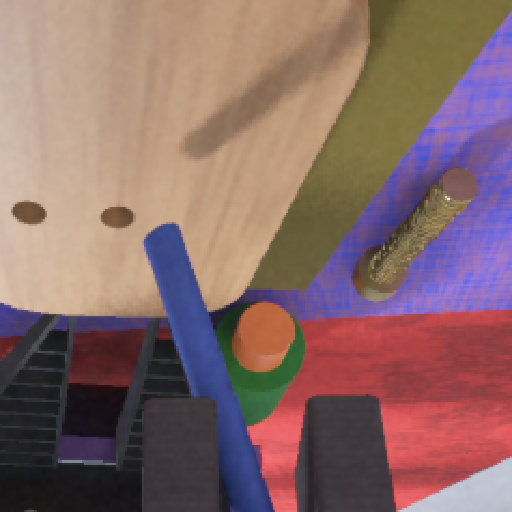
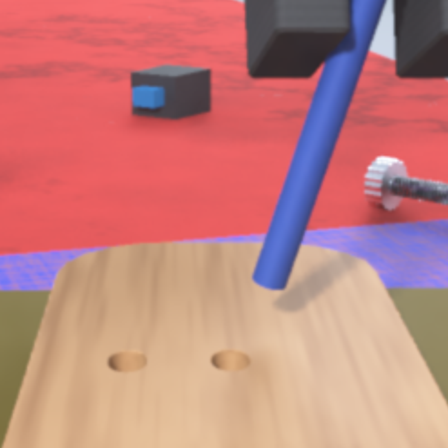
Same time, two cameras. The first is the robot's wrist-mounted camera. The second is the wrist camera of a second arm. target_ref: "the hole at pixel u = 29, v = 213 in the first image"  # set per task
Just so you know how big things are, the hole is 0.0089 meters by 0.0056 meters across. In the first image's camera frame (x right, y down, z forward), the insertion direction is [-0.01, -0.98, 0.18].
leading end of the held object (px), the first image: x=160, y=235
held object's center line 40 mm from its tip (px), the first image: x=242, y=480
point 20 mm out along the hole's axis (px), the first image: x=25, y=329
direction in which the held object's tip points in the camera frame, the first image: [-0.31, -0.94, 0.14]
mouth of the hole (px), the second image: x=127, y=360
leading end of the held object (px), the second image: x=269, y=281
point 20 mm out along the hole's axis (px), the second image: x=122, y=221
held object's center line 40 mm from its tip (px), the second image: x=362, y=10
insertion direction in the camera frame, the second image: [-0.01, 0.90, 0.43]
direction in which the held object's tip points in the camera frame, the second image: [-0.32, 0.87, 0.38]
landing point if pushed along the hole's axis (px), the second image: x=268, y=332
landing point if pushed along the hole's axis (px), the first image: x=160, y=187
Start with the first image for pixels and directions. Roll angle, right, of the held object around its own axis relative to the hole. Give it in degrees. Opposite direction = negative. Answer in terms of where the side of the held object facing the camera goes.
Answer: 13.8
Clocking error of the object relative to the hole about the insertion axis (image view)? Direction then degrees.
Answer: CW 13.8 deg
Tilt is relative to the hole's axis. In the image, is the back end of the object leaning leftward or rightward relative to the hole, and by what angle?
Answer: Rightward, 17.8°
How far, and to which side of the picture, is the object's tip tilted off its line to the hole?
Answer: 17.8° to the left
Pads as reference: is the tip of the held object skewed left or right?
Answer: left
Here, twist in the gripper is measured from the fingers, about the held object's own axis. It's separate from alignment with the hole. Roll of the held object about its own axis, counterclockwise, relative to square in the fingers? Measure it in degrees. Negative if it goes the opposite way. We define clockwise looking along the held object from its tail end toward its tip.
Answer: -21.1
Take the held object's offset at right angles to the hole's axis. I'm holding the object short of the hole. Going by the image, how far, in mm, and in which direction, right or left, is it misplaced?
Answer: 20.9 mm, right
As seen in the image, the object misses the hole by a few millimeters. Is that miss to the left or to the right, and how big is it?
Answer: To the right, 20.9 mm
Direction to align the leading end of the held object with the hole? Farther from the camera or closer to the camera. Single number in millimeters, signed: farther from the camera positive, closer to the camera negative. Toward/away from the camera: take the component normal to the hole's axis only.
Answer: 12.0
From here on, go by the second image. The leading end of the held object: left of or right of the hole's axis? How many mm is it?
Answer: right, 20.7 mm
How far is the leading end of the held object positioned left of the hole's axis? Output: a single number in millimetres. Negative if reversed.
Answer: -20.7
